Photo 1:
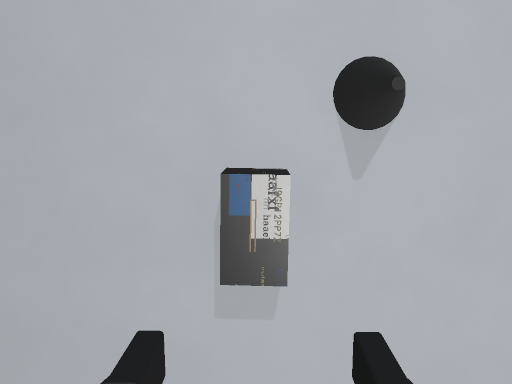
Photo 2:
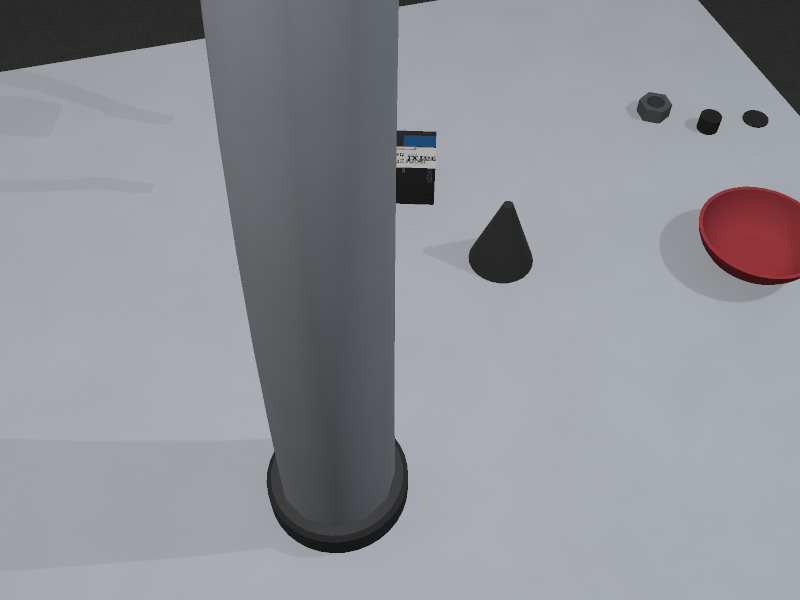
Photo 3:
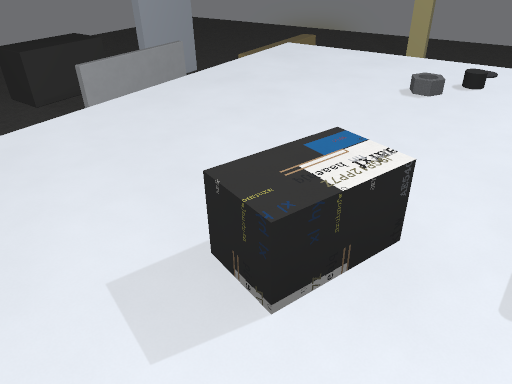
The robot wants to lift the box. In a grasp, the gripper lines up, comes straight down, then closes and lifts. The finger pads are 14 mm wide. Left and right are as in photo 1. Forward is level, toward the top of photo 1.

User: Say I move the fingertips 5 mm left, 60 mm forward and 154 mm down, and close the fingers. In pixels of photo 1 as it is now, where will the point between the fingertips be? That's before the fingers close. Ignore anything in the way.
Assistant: (253, 151)

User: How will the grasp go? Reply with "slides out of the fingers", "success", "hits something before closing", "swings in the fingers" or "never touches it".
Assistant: never touches it

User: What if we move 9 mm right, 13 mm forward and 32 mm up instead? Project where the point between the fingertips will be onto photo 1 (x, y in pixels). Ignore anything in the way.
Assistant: (293, 377)

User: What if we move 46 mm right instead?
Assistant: (396, 356)

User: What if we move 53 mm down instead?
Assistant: (259, 291)

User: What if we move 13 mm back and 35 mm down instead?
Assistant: (259, 337)

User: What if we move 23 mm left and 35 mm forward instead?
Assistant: (188, 255)

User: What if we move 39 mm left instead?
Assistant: (142, 353)
